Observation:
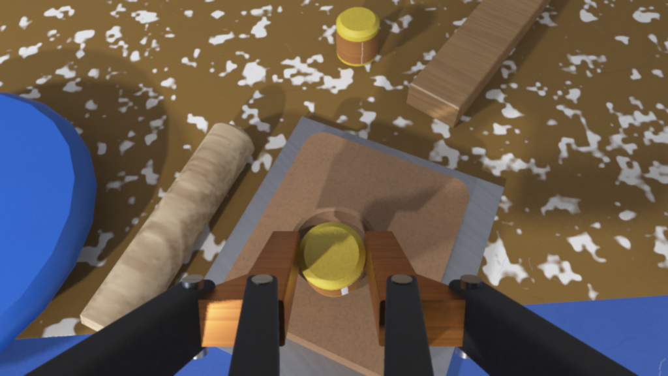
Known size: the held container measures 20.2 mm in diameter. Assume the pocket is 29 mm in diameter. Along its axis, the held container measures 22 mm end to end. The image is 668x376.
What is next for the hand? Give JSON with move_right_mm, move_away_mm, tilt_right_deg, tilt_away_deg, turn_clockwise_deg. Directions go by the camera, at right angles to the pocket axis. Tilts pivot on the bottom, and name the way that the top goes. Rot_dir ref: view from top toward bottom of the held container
{"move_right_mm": 0.1, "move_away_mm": 8.9, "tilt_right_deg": 2, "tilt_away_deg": 9, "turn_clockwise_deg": 0}
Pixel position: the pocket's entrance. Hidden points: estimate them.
[333, 245]
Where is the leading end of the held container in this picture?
[334, 266]
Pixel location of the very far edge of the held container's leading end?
[333, 243]
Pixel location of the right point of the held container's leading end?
[358, 265]
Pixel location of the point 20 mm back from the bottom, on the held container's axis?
[331, 254]
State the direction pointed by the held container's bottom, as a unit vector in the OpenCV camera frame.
[0.04, 0.35, 0.94]
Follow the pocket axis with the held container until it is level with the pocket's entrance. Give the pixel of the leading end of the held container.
[334, 269]
